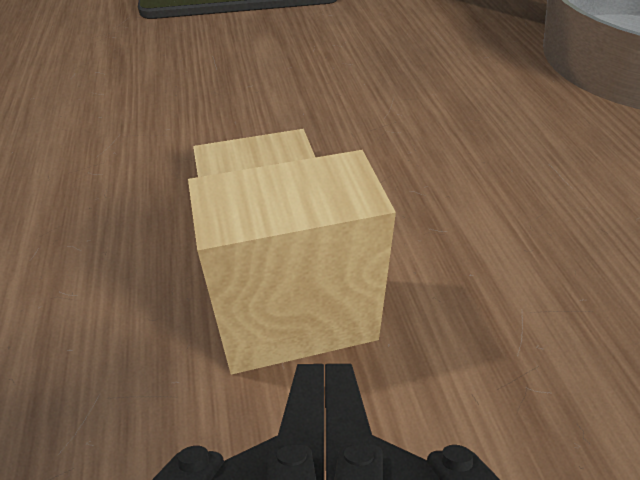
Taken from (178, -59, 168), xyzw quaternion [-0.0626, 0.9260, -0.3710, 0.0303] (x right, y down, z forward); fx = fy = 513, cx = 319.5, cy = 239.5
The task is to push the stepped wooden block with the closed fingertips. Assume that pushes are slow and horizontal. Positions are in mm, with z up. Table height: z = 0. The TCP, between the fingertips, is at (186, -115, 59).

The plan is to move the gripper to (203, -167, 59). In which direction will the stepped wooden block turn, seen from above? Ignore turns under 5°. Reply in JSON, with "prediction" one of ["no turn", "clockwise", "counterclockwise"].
{"prediction": "no turn"}

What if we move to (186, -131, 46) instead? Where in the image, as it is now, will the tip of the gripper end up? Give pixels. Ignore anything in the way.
(332, 356)

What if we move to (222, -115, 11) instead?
(207, 448)
